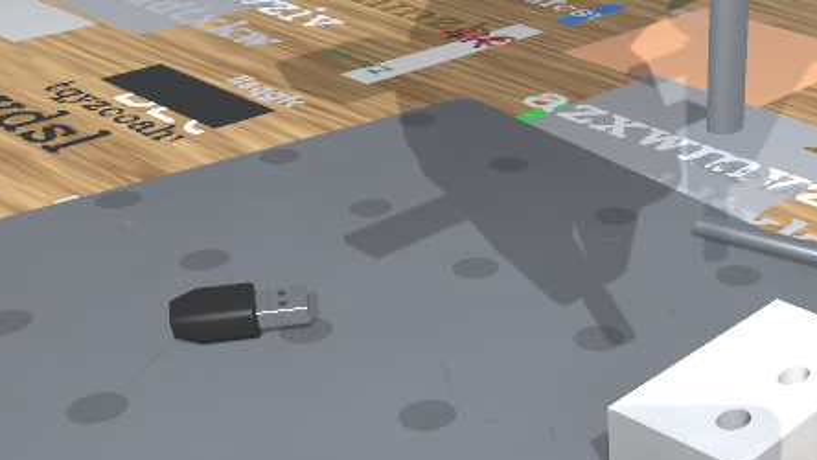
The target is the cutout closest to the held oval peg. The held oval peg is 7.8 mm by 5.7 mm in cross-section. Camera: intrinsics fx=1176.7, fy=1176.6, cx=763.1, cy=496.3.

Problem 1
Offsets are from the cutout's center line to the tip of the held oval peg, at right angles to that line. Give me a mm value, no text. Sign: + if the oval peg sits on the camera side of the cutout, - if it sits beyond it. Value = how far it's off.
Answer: -4

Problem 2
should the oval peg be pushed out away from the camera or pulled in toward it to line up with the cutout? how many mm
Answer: pulled in toward the camera, 4 mm

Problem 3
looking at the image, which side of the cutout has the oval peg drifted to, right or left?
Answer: left
